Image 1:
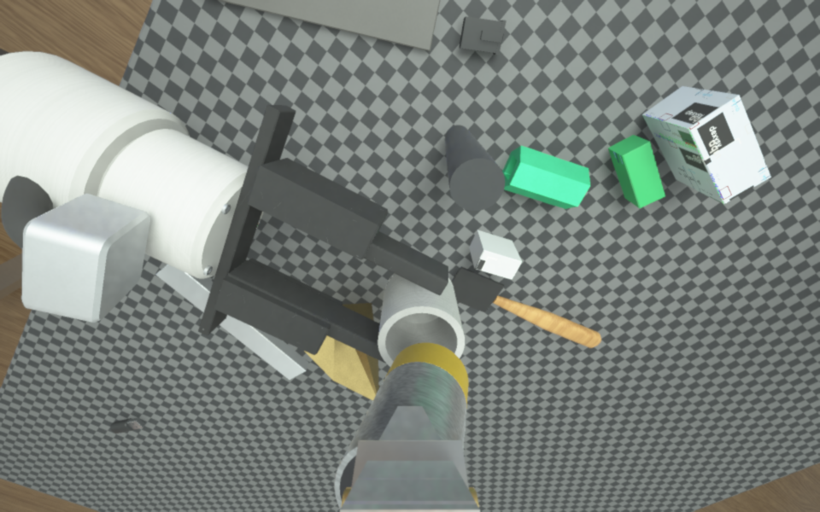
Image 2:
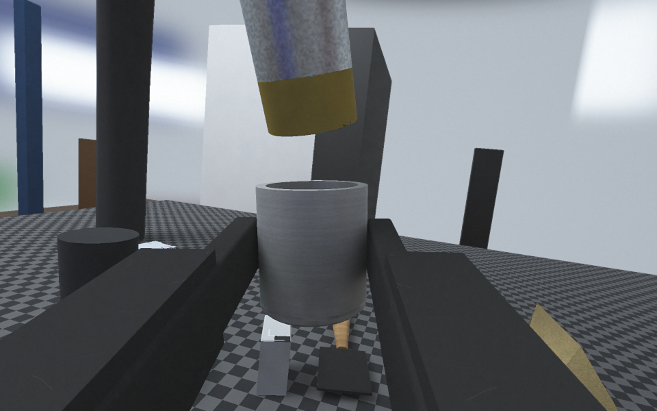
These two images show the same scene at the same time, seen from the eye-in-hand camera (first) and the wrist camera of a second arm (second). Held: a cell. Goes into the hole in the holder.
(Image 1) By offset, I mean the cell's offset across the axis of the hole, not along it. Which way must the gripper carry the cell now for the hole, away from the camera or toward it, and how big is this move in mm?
Toward the camera, 1.8 mm.
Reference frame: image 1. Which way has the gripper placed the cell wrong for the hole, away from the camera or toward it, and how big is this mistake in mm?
Away from the camera, 1.8 mm.
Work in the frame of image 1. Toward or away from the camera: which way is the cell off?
Away from the camera
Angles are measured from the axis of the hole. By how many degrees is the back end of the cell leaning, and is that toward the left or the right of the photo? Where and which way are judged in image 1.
10°, toward the left.
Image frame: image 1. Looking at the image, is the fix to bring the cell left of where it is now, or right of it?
The fix is to bring it left.
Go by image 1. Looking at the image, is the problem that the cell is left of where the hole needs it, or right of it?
It's right of it.
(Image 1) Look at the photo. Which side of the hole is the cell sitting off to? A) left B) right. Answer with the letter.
B
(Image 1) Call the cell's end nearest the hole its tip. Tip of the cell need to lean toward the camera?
Yes
